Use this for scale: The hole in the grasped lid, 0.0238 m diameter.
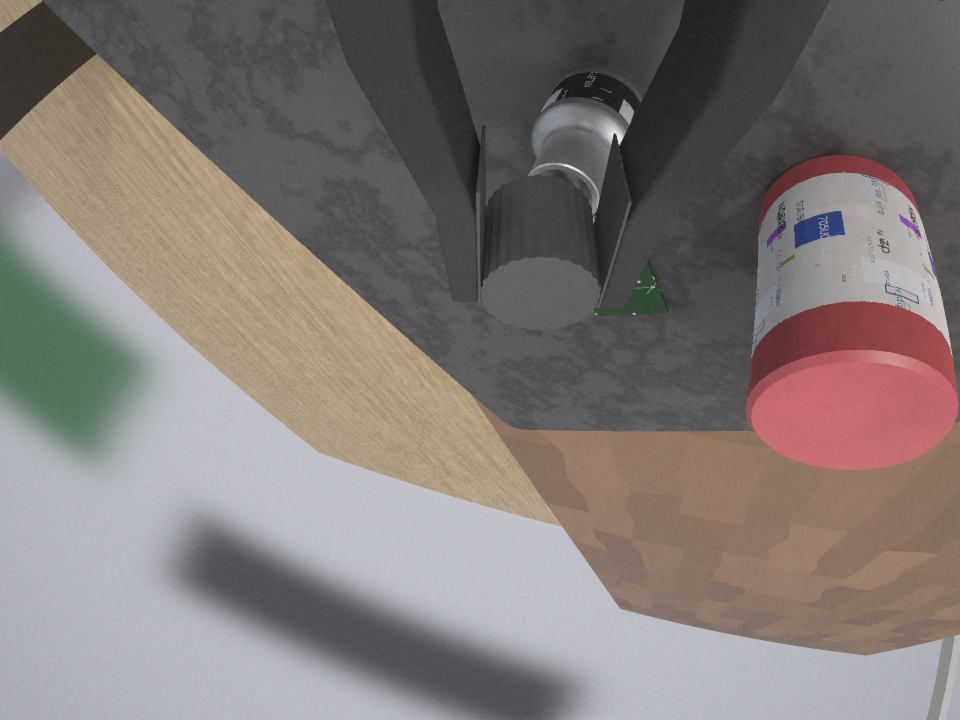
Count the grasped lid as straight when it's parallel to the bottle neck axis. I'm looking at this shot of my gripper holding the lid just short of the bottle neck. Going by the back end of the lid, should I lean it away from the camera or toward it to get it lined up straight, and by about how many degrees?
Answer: Away from the camera, 4°

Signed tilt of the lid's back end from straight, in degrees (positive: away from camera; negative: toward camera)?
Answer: -4°

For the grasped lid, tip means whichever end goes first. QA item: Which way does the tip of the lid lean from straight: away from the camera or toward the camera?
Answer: The tip leans 4° away from the camera.

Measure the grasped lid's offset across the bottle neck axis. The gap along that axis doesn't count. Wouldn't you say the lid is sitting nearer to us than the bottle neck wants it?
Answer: Yes

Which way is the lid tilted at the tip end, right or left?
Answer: Left

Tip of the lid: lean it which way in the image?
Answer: Right

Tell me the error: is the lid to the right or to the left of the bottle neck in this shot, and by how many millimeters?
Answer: To the left, 3.5 millimeters

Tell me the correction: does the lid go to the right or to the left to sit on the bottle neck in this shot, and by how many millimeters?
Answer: To the right, 3.5 millimeters

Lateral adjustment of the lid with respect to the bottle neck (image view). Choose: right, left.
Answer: Right
